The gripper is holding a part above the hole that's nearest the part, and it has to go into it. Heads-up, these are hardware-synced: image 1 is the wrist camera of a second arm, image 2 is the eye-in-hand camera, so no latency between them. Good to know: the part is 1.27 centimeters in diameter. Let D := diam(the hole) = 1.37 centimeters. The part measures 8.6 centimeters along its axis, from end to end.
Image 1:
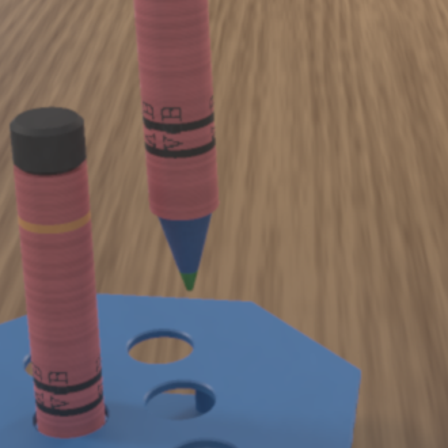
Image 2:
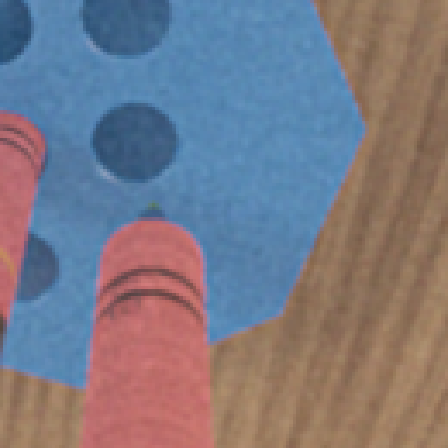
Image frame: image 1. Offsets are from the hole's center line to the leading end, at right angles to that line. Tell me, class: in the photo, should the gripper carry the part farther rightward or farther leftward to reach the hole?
It should carry it farther leftward.
